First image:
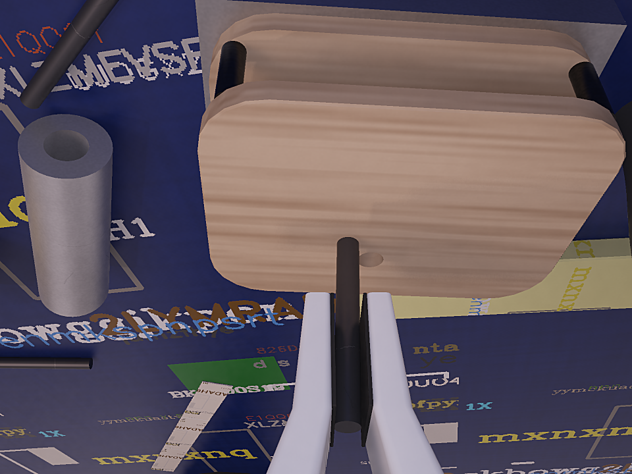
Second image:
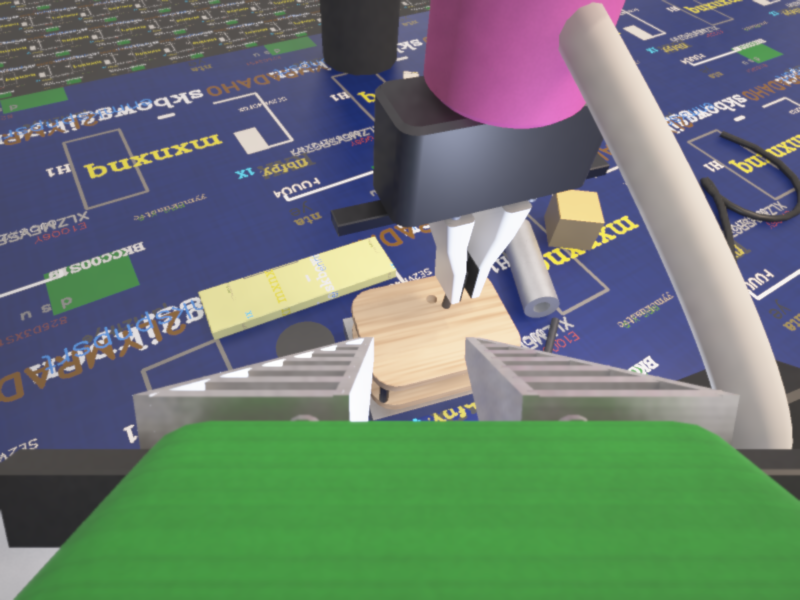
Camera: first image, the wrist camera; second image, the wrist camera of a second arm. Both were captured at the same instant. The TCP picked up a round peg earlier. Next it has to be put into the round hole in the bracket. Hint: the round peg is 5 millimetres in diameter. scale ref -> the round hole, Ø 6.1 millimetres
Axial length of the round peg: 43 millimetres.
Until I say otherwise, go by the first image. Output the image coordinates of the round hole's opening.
(370, 259)
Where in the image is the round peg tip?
(347, 244)
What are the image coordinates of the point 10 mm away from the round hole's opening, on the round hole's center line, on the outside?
(372, 296)
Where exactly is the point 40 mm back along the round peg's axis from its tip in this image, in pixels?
(347, 411)
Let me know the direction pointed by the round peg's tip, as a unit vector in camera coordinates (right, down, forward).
[0.04, -0.75, 0.66]
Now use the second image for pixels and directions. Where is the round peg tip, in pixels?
(445, 305)
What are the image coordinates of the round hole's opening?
(431, 299)
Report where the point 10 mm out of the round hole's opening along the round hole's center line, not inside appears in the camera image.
(433, 287)
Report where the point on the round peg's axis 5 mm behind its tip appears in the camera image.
(447, 300)
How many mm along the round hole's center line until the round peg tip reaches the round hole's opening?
0.4 mm
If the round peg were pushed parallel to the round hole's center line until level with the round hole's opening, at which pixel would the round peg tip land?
(445, 305)
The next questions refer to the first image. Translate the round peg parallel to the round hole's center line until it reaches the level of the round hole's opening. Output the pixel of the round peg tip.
(347, 242)
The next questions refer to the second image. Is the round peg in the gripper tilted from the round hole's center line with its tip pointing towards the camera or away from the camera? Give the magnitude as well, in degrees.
away, 3°
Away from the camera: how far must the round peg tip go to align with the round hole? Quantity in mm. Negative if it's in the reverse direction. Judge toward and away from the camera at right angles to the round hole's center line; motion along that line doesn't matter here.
2.5
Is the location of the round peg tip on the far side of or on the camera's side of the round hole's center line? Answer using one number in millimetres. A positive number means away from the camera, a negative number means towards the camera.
-2.5
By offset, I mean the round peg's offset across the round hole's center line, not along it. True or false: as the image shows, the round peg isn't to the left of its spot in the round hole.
True
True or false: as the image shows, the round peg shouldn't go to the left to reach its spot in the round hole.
False
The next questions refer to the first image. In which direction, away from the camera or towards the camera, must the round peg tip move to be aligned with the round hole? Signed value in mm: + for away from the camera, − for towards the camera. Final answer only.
7.1
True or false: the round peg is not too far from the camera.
True
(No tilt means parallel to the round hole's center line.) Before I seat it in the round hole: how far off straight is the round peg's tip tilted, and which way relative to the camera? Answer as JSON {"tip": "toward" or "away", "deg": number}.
{"tip": "away", "deg": 5}
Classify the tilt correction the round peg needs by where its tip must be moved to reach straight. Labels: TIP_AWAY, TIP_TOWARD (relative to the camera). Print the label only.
TIP_TOWARD
